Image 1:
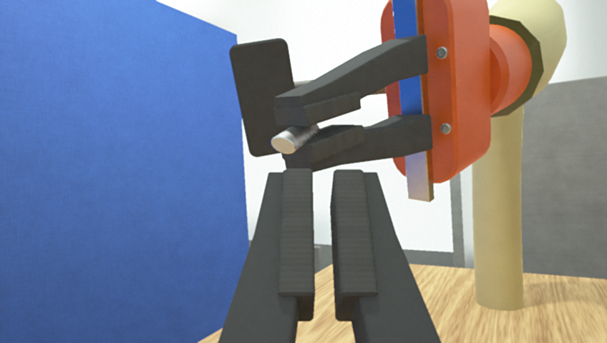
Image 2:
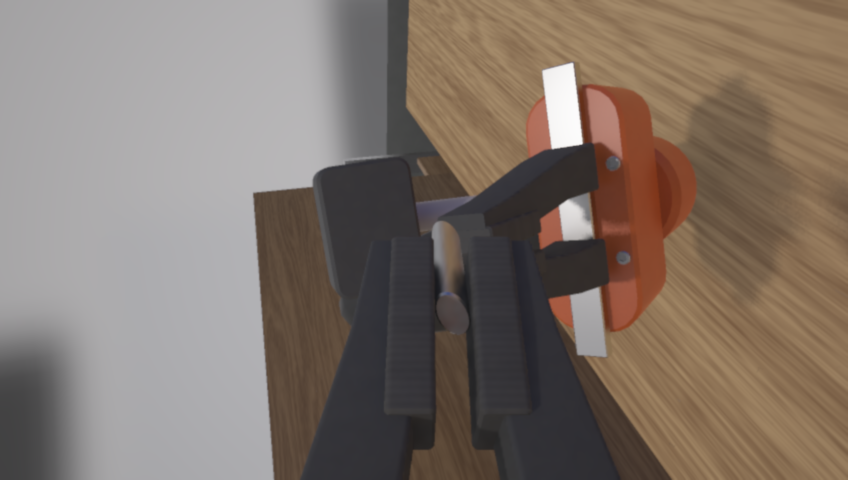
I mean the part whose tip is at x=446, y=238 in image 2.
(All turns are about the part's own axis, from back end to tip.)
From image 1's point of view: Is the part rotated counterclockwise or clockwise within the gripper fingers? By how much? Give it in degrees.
23.6° clockwise
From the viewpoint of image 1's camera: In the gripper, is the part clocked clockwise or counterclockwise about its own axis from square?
Clockwise
